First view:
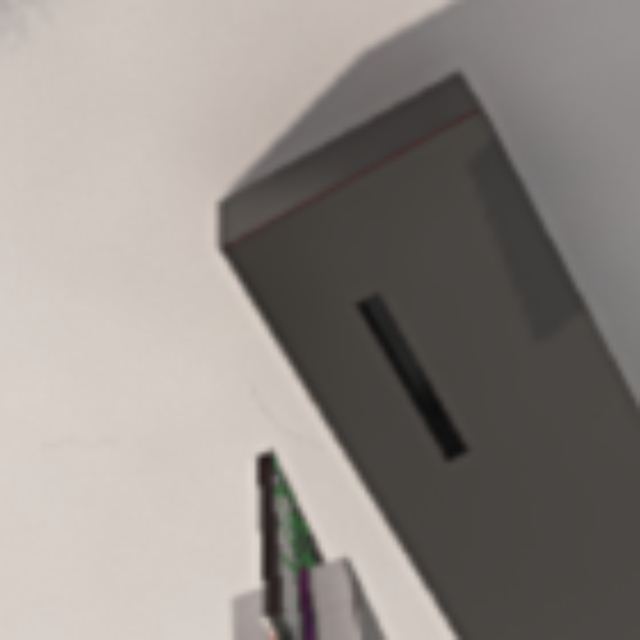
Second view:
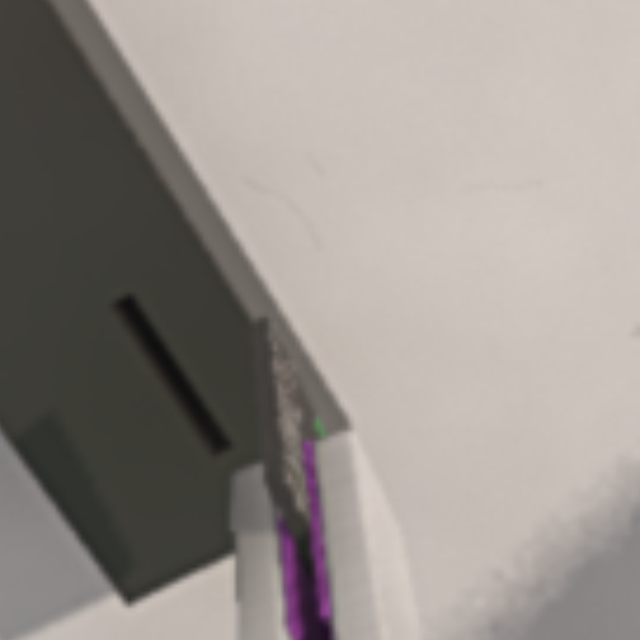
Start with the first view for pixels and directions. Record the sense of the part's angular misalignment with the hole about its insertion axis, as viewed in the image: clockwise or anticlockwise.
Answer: clockwise

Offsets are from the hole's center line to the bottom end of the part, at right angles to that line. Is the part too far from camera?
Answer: Yes

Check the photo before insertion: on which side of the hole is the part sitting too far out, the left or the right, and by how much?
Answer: The left, 16.3 mm
